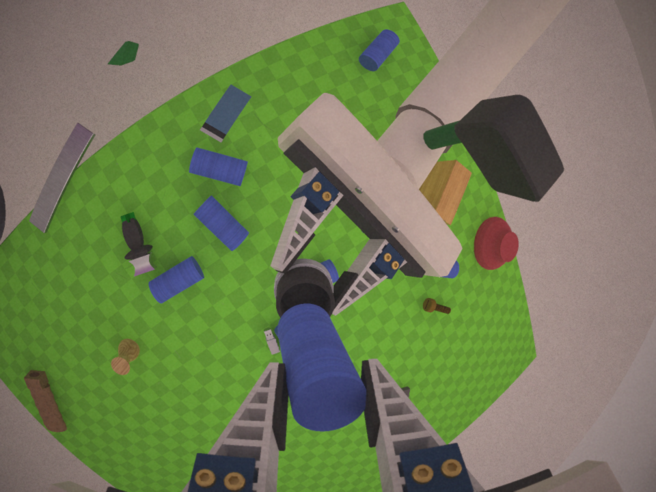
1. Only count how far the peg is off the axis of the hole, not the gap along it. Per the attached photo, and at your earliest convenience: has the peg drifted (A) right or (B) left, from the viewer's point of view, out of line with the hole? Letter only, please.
B

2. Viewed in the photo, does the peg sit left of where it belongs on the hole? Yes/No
Yes

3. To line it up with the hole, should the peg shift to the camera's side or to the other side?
the other side

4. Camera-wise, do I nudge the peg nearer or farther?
farther

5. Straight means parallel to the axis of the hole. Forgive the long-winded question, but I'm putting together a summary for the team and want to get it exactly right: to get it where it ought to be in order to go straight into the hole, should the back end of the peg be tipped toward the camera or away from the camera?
Away

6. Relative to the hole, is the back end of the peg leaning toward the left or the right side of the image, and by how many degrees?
Toward the right side, 6 degrees

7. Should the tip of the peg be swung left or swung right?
It should be swung right.
